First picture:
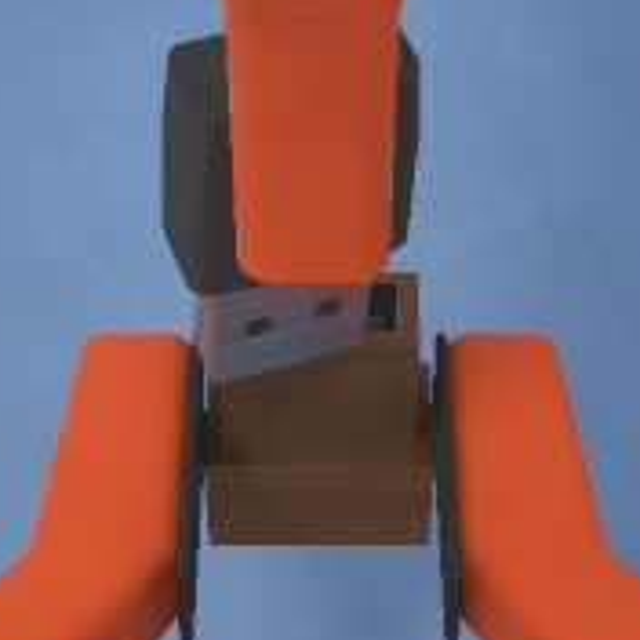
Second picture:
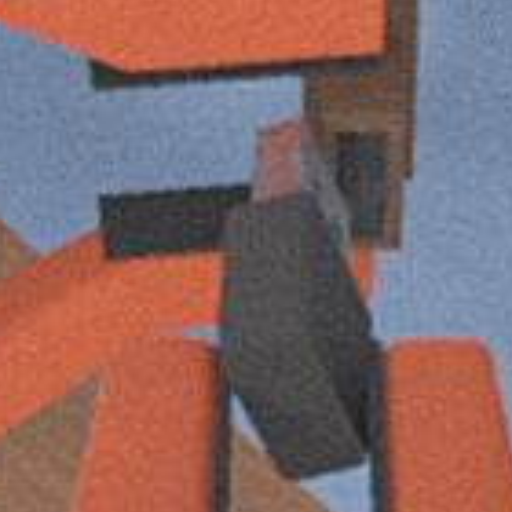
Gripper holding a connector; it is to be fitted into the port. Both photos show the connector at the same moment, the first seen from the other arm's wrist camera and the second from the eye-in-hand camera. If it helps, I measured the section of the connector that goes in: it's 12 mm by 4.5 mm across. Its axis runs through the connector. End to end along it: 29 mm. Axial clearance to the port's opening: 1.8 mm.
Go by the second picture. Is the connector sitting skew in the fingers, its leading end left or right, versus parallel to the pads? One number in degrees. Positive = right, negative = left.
1.2

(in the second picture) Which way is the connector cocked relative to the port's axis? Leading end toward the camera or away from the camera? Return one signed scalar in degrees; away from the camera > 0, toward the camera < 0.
-2.7

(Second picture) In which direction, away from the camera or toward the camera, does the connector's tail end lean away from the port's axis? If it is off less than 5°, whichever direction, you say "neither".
neither

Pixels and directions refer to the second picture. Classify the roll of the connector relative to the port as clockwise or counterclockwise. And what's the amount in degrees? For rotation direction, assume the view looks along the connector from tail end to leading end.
Counterclockwise, 20.6°

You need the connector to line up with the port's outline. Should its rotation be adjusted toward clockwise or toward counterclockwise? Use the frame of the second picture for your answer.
It should be adjusted toward clockwise.

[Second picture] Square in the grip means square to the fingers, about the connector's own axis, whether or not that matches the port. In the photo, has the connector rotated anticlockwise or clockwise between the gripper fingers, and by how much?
It has rotated 20.7° anticlockwise between the fingers.

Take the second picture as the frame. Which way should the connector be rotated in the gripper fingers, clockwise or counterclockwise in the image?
Clockwise

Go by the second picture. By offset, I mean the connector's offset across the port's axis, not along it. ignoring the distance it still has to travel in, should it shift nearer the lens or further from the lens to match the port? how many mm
further from the lens, 3 mm

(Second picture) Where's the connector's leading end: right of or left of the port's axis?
Left
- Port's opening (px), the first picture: (319, 307)
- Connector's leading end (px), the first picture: (279, 343)
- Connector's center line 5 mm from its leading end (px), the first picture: (281, 300)
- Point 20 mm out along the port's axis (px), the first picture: (319, 118)
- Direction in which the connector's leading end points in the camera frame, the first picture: [-0.05, 0.66, 0.75]
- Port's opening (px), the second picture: (361, 186)
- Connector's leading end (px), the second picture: (303, 172)
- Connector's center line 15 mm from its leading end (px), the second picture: (299, 288)
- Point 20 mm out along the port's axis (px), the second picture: (365, 335)
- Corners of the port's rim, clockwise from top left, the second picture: (335, 130), (389, 131), (385, 240), (333, 240)
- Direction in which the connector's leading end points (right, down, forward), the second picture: [0.01, -0.68, 0.73]
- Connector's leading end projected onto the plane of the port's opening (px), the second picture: (303, 159)
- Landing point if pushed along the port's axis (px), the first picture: (279, 359)

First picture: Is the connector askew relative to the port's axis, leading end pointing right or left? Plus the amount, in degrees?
Left, 2.7°

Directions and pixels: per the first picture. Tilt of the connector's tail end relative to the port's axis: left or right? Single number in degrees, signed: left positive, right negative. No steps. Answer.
-2.7
